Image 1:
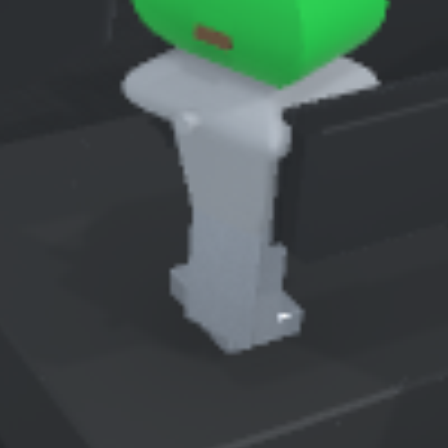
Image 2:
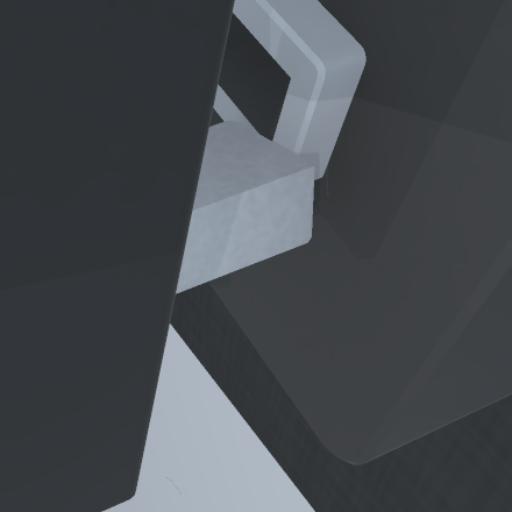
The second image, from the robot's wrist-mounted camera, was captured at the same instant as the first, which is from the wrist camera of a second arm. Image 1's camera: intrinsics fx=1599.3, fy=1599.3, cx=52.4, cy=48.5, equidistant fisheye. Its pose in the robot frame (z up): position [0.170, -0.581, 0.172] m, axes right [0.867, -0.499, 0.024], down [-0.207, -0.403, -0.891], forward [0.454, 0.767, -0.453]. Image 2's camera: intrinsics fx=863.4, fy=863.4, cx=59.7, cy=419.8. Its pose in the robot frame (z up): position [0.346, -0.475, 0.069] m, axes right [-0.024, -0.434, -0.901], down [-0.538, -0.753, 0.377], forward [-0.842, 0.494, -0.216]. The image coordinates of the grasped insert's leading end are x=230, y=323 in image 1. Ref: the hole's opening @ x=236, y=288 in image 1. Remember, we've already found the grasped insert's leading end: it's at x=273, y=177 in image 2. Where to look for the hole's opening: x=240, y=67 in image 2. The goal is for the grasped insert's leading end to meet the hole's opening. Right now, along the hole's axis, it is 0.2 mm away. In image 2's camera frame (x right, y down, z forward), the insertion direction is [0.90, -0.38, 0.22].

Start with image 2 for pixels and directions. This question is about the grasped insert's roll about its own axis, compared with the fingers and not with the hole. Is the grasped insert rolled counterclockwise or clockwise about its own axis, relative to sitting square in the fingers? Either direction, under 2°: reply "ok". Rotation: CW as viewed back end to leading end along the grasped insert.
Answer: counterclockwise

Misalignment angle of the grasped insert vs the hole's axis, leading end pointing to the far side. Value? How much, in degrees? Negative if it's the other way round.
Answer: -1

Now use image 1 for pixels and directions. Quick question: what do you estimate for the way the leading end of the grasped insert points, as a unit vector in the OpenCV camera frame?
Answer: [-0.02, 0.89, 0.45]

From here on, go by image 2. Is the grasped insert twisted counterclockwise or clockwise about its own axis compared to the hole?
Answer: counterclockwise

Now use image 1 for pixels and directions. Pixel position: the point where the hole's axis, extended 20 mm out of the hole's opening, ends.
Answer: x=247, y=179

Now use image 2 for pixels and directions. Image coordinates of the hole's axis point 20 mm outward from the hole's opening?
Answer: x=31, y=138

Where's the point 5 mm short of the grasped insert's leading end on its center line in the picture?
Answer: x=224, y=195

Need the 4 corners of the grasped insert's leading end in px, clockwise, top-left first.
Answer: x=236, y=121, x=314, y=165, x=311, y=237, x=237, y=187

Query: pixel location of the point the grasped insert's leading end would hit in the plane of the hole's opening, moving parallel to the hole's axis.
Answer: x=275, y=176

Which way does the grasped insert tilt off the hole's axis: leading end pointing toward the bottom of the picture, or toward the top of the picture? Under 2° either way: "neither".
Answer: neither

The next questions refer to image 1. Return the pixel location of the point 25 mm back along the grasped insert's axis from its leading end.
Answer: x=243, y=182

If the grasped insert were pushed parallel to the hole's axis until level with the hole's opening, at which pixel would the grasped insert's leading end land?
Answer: x=230, y=325
